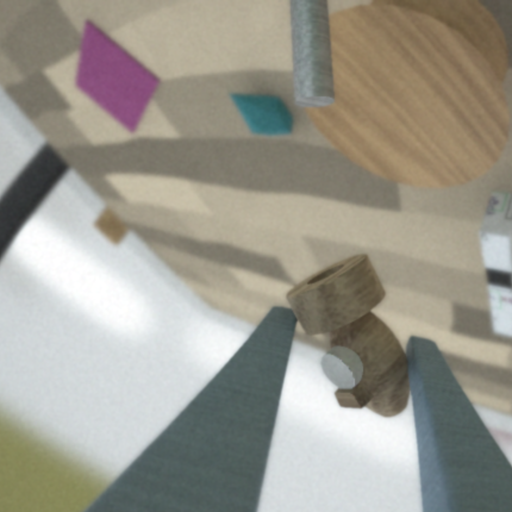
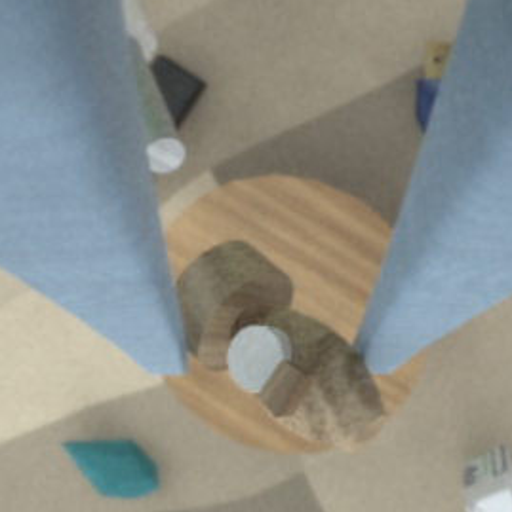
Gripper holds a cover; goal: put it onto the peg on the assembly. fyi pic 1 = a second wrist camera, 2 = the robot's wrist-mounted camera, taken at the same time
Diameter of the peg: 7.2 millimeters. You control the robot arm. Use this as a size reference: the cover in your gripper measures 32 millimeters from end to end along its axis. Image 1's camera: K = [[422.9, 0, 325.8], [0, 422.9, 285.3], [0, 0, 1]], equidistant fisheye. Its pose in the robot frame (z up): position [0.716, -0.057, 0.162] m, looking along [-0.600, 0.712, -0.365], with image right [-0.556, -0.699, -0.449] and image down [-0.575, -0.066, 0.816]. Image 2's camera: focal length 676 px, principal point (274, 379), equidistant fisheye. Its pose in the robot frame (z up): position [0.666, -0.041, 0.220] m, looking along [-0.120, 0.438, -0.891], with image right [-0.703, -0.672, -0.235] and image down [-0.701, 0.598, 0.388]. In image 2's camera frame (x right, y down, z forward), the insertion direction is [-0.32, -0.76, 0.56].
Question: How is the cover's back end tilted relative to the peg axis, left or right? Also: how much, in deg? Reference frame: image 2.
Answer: 22° right

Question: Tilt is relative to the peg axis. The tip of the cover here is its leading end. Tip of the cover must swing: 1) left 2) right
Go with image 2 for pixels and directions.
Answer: 2

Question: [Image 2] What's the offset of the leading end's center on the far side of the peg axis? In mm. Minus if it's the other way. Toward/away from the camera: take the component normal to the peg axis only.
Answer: 2.9

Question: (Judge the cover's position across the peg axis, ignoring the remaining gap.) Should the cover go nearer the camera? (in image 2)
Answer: Yes

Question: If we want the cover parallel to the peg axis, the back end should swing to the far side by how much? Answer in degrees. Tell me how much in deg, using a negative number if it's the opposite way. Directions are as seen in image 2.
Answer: -7

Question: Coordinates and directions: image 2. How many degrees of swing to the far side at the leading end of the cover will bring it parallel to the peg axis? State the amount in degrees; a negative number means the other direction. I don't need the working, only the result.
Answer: 7
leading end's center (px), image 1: (325, 274)
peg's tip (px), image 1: (314, 102)
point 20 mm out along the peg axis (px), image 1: (321, 210)
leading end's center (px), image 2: (211, 290)
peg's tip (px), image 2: (164, 155)
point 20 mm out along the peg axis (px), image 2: (190, 224)
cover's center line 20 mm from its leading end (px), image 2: (306, 376)
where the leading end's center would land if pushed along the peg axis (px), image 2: (166, 169)
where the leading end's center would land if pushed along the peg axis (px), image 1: (315, 106)

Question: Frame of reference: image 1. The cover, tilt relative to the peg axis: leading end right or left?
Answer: left

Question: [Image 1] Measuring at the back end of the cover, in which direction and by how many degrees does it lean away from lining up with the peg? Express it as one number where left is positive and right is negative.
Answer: -23°

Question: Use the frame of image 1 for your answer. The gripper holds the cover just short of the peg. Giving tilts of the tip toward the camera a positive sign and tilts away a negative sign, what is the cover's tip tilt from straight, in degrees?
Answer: +2°

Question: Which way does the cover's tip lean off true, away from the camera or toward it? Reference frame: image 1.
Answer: Toward
